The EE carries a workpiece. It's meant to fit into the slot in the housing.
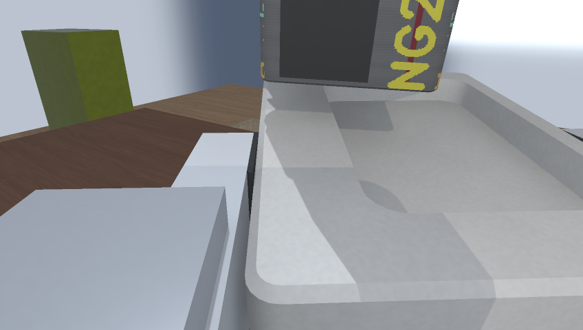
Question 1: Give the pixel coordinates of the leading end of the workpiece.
(345, 53)

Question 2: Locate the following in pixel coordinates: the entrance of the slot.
(432, 121)

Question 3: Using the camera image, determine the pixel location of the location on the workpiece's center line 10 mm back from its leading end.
(349, 9)

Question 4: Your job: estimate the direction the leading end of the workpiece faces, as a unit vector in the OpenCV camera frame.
[-0.03, 0.86, 0.51]

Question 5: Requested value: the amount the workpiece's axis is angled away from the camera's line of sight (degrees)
77

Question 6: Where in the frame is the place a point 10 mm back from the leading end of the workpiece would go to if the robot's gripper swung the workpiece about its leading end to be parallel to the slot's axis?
(348, 9)

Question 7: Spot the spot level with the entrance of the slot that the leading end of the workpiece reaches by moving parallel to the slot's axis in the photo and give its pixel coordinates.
(342, 88)

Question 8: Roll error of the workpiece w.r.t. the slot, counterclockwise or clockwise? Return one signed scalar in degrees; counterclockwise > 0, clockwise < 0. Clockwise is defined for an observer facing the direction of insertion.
-9

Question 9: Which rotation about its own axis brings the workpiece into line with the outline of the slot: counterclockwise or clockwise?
counterclockwise

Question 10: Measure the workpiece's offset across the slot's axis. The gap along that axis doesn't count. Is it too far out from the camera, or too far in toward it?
Too far out from the camera, 17.3 mm.

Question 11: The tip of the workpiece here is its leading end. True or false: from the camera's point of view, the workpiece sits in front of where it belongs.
False

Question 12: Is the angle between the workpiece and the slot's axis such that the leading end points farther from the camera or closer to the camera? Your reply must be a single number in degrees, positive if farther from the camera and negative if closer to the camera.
1

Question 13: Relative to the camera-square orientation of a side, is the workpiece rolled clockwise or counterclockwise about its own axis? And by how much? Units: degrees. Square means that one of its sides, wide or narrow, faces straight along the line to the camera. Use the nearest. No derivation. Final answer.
2 degrees counterclockwise

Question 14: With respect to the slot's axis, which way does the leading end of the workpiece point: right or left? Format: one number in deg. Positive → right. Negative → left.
-2

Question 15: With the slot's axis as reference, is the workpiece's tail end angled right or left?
right
